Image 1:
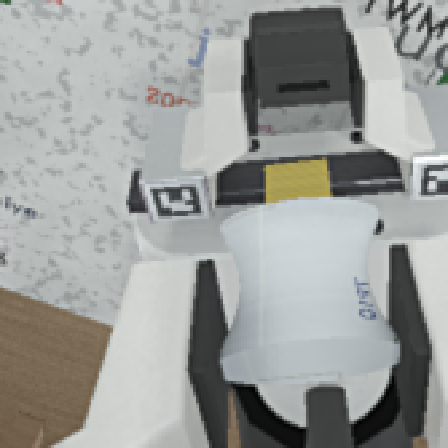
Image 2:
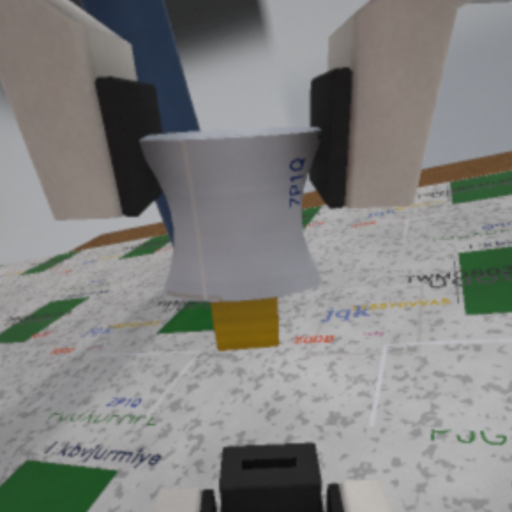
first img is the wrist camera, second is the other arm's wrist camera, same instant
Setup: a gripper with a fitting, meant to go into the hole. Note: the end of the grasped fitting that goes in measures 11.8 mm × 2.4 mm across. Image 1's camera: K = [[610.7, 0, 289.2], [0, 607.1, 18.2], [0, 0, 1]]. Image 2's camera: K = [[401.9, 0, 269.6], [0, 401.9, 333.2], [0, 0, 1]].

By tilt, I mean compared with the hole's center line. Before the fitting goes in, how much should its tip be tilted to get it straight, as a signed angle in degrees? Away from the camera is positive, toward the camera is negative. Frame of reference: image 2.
-2°
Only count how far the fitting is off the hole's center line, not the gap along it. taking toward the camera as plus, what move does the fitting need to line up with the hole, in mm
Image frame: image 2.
+3.4 mm
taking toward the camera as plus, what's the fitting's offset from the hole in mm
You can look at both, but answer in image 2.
-3.4 mm
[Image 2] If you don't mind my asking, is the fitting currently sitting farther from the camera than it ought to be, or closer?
farther
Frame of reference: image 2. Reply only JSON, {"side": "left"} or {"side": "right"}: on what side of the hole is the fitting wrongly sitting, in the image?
{"side": "left"}
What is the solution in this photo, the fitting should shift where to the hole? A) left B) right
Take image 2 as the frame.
B
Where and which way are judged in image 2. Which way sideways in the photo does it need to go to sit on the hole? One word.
right
